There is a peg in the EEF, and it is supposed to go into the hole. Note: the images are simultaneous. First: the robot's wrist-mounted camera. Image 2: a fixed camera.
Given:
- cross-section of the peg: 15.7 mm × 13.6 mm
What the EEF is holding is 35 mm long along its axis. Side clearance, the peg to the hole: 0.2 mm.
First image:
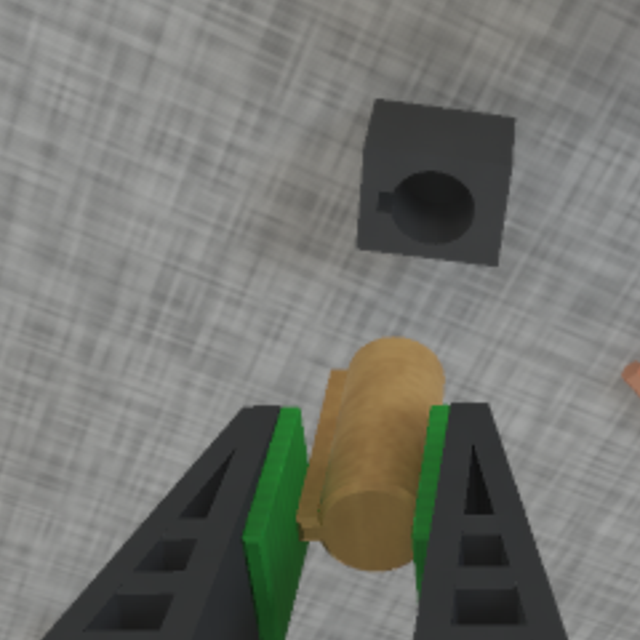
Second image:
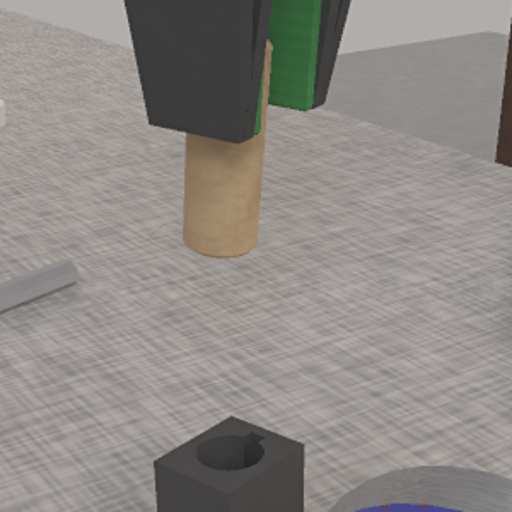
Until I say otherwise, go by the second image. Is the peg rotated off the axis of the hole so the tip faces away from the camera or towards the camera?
Away
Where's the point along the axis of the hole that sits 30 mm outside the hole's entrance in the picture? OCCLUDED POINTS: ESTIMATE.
x=226, y=313
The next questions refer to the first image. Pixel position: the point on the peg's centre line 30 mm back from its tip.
x=376, y=504
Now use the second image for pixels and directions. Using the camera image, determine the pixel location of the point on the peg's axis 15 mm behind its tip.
x=224, y=162
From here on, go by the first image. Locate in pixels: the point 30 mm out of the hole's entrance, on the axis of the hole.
x=417, y=313
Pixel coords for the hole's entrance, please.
x=432, y=208
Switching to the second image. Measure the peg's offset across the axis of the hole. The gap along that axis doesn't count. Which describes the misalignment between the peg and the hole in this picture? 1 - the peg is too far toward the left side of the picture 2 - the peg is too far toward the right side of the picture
1
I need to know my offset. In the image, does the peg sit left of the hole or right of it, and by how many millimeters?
Left of it, 0.8 mm
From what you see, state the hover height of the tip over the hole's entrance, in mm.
42.1 mm
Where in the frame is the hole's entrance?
x=229, y=452
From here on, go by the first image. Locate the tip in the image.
x=396, y=375
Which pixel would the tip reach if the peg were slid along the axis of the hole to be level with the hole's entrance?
x=420, y=220
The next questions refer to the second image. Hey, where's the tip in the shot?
x=219, y=244
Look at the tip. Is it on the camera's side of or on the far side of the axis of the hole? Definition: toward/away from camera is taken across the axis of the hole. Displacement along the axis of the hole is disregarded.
Far side
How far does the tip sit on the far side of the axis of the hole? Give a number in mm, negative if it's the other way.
3.0
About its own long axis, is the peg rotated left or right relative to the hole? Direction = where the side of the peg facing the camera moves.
Right
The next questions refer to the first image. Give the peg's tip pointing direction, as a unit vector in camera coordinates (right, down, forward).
[-0.03, -0.50, 0.86]
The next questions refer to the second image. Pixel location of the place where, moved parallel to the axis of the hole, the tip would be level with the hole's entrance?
x=225, y=445
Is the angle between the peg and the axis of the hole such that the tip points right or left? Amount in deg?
Left, 4 degrees
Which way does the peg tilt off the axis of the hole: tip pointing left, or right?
Left
